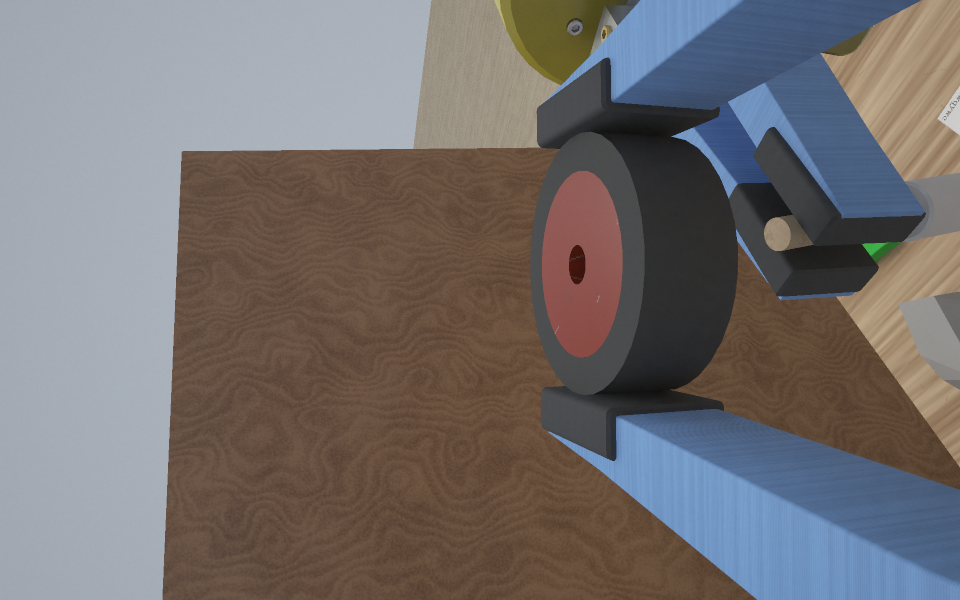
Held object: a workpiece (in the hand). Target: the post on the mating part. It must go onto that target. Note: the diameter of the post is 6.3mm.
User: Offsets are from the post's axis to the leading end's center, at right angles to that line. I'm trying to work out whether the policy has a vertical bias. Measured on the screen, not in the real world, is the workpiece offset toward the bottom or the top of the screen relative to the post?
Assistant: Bottom
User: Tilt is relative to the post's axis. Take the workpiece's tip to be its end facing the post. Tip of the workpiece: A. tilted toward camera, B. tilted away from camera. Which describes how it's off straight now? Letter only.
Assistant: A
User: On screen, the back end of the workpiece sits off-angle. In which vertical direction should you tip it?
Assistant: Down
